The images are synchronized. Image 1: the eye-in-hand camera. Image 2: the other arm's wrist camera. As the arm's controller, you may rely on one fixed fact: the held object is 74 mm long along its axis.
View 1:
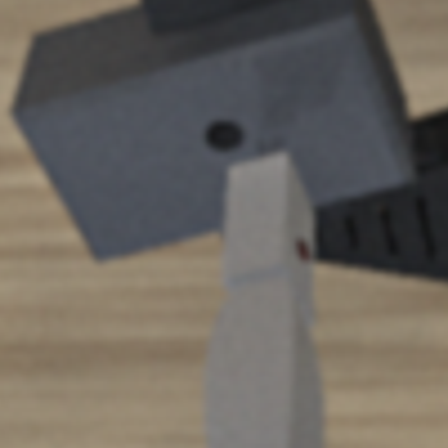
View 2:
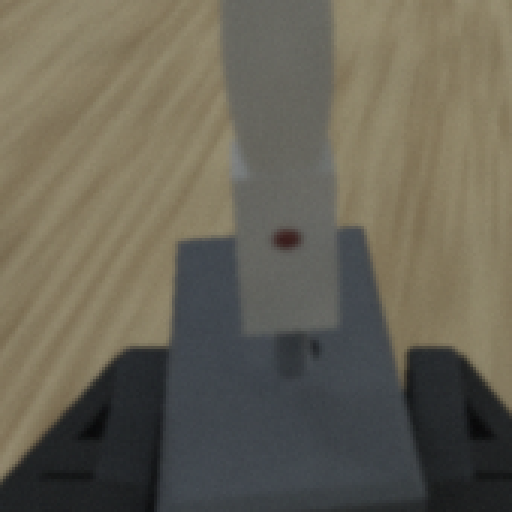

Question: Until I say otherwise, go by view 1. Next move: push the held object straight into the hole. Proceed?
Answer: Not yet. Move the held object 5.0 mm left and 1.1 mm away from the camera. Then guide it straight in.
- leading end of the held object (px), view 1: [273, 148]
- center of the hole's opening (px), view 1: [224, 136]
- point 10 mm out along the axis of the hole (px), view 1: [219, 199]
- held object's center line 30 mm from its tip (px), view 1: [266, 367]
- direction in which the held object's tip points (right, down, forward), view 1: [-0.03, -0.60, 0.80]
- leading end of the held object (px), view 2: [292, 366]
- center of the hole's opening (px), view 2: [299, 349]
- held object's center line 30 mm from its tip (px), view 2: [277, 69]
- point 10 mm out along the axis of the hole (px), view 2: [296, 266]
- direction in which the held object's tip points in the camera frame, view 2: [0.02, 0.90, 0.44]
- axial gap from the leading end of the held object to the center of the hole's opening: 2.9 mm
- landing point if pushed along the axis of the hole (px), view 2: [293, 389]
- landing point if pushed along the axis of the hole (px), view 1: [274, 131]
